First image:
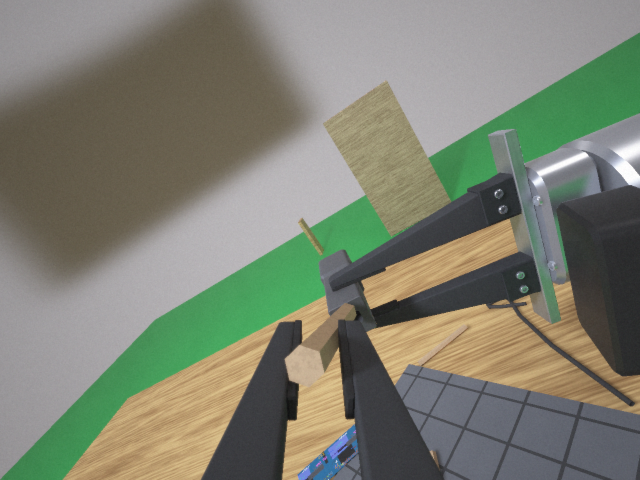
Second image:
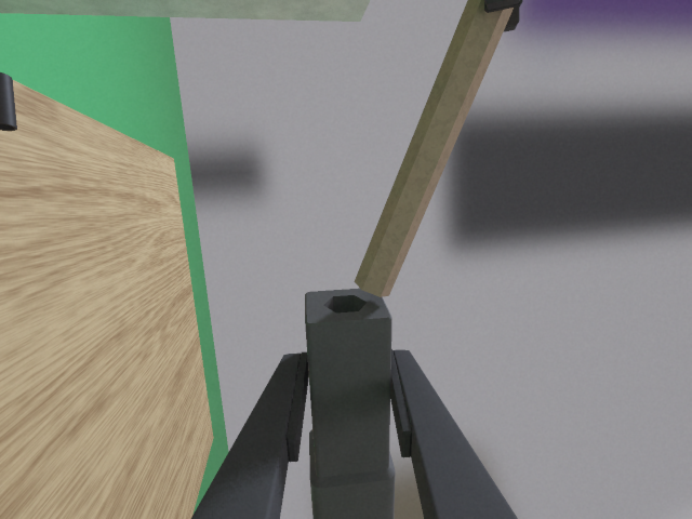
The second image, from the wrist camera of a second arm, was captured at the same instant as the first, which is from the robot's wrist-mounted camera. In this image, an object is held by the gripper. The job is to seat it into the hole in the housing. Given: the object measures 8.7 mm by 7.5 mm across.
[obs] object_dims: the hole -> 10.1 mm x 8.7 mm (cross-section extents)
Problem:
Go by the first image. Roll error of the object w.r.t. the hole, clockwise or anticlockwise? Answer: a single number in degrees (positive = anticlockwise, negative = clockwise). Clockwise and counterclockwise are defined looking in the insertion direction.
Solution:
-13

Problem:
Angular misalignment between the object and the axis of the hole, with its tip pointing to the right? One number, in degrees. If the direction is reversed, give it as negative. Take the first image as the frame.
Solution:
7

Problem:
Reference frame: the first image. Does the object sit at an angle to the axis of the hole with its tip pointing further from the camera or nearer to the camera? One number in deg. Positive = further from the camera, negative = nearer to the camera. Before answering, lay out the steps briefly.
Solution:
Tip at [347, 312]
50 mm back along its center line: [330, 333]
If it were straight, that would be at [366, 385]
The difference has a component of 52.0 px nearer to the camera
At about 2.83 px/mm, that's 52.0 / 2.83 = 18.4 mm
Its rear end leans asin(18.4 / 50) = 22° that way, so its tip points further from the camera
Answer: 22

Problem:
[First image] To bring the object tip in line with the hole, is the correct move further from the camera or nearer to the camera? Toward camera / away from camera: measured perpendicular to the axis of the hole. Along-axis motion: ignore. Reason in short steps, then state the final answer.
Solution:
The first image: tip at [347, 312], hole at [353, 319]
The second image: tip at [371, 288], hole at [345, 303]
Let g be the gap along the axis, d the offset away from the first image's camera, and s the offset to the right in the first image
s ≈ -1.6 mm
In the first image it looks -3.7 mm out along the axis: 0.48 g + 0.88 d + 0.01 s = -3.7
In the second image it looks 3.2 mm out along the axis: 0.9 g + 0.05 d - 0.43 s = 3.2
Solving: g = 3.1 mm, d = -5.9 mm
Answer: further

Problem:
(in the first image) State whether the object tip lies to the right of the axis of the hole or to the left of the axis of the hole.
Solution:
left
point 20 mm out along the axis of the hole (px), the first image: [359, 342]
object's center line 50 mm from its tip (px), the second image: [465, 63]
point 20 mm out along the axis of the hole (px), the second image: [342, 217]
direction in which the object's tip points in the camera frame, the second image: [-0.36, 0.90, 0.23]
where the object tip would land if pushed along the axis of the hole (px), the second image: [371, 301]
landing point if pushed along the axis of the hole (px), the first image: [346, 309]
